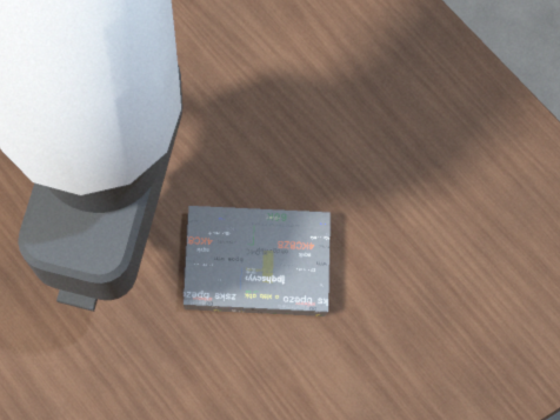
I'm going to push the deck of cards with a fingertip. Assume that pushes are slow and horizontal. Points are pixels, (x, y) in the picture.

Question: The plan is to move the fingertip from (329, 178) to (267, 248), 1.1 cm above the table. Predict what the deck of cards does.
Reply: It slides, and turns clockwise by about 10° (seen from above).
